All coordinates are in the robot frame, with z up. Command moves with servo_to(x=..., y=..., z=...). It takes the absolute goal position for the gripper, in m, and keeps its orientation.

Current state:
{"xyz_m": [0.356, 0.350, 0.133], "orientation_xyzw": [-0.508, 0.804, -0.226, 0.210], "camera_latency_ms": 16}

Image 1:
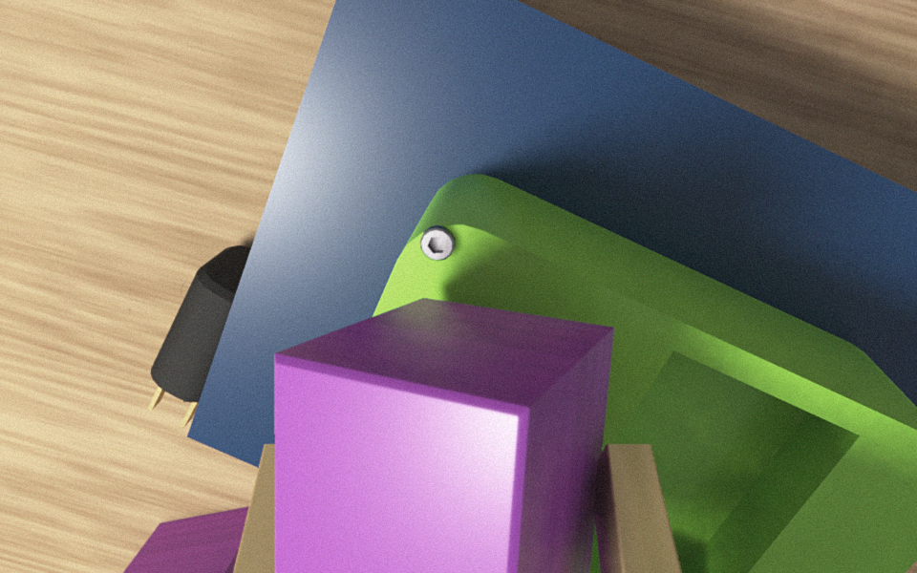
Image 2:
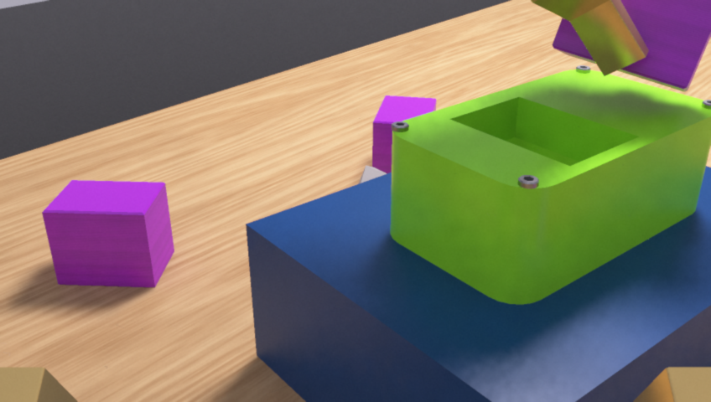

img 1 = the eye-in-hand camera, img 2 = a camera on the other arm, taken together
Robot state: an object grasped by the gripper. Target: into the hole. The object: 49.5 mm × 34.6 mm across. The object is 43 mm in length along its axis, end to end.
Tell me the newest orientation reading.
[-0.508, 0.804, -0.226, 0.210]
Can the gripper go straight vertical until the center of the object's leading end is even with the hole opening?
servo_to(x=0.356, y=0.350, z=0.119)
